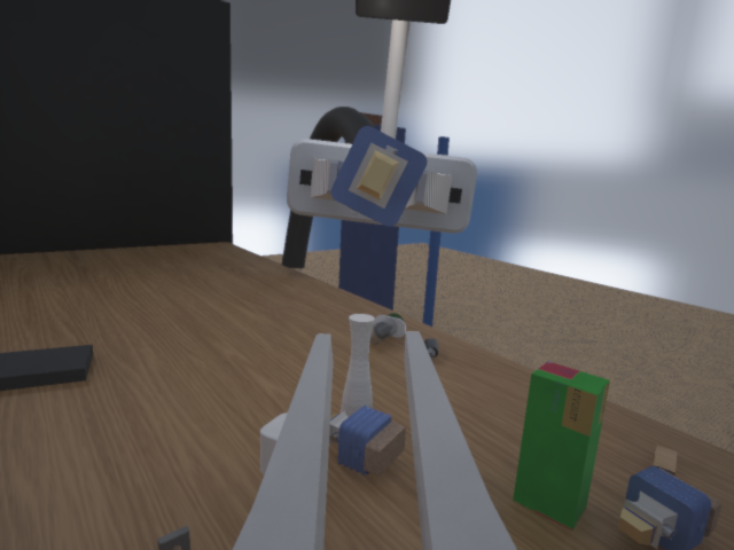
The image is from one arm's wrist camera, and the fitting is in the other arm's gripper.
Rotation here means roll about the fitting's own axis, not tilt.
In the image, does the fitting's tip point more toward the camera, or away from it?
toward
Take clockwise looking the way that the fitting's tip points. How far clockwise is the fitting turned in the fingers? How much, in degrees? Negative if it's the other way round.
-20
